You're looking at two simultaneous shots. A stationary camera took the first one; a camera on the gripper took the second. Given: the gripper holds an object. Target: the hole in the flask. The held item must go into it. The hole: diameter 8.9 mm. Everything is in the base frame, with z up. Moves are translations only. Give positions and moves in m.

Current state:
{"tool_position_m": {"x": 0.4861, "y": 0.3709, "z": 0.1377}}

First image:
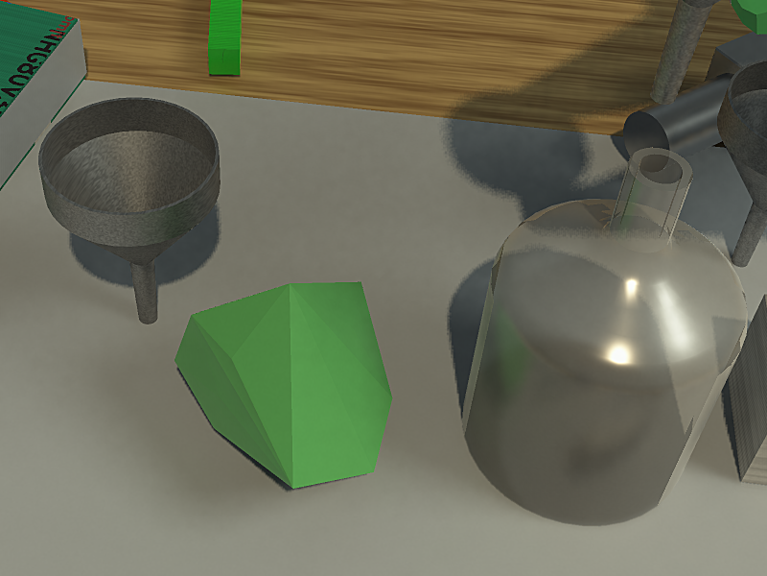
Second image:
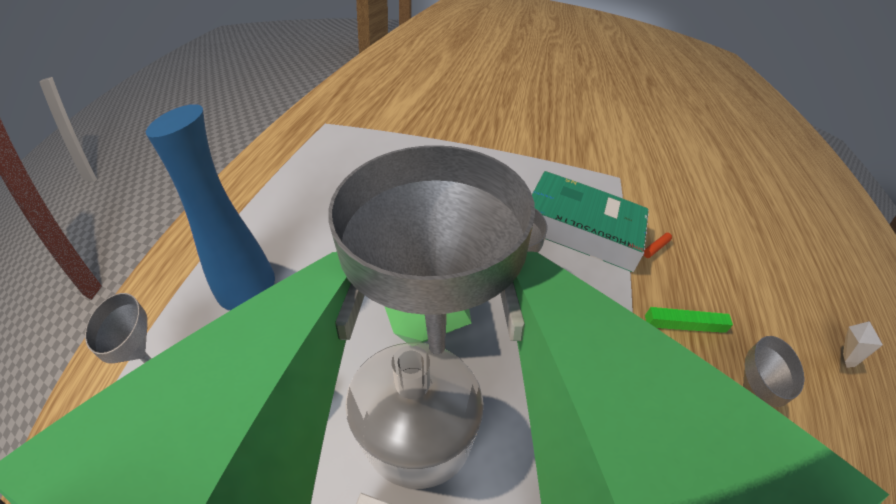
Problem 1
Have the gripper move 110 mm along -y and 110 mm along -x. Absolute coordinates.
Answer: {"x": 0.3761, "y": 0.2609, "z": 0.1377}
